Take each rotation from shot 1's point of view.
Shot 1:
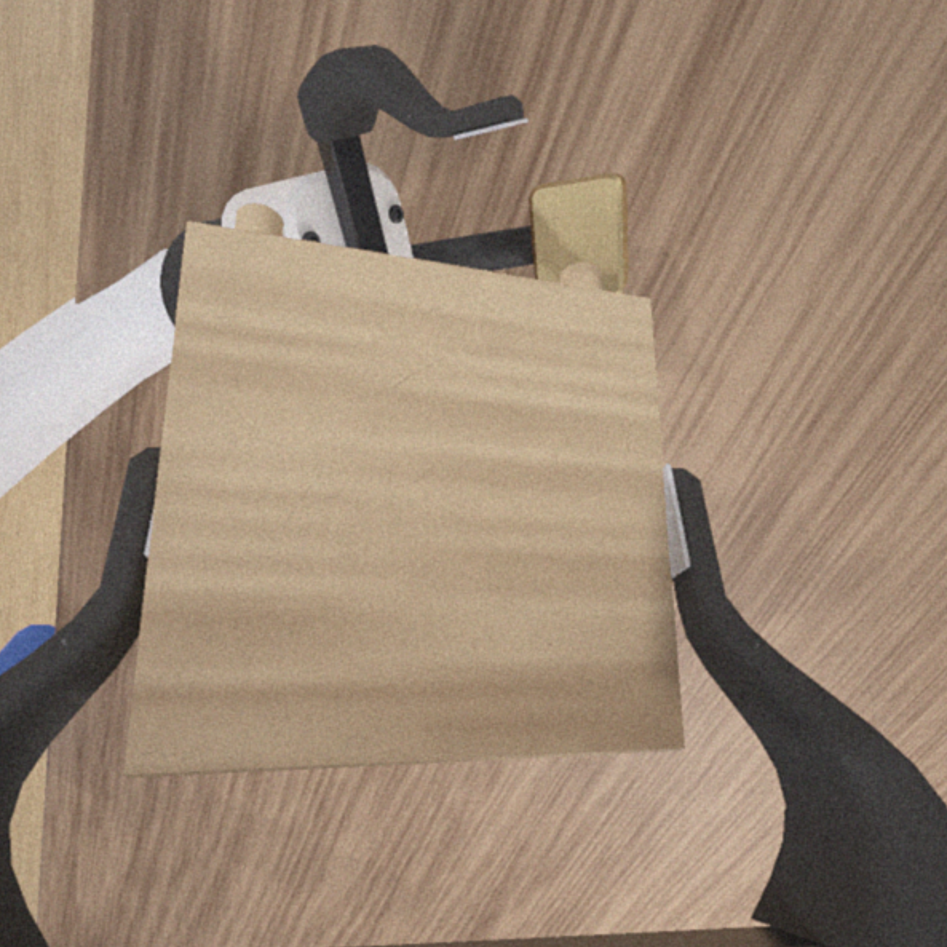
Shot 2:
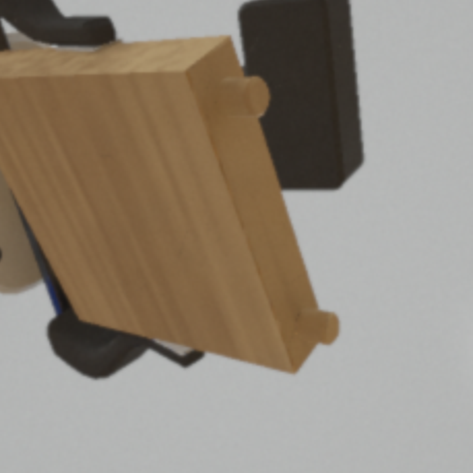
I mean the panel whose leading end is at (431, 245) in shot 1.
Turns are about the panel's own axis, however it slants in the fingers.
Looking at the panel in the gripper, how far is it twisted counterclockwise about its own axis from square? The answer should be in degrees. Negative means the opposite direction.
-9

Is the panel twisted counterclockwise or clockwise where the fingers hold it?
Clockwise
